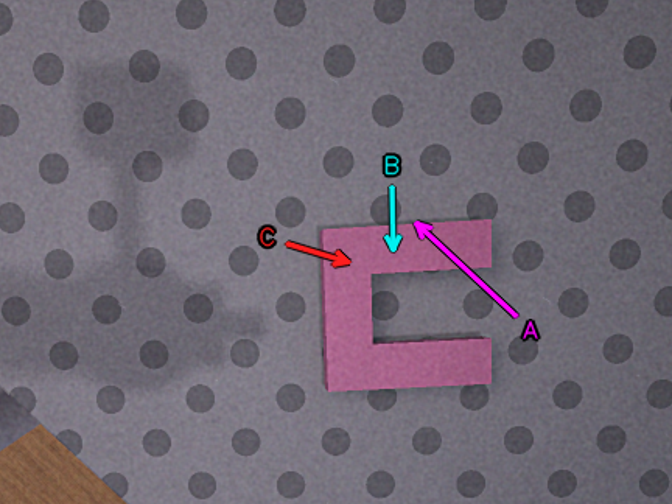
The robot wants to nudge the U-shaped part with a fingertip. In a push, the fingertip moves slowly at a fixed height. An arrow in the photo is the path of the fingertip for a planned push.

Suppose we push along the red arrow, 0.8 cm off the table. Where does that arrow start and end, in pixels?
From [288, 244] to [347, 261]

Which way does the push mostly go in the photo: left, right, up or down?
right

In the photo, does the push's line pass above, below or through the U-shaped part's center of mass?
Above it

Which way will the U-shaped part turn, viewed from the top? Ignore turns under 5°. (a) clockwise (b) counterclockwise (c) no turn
a
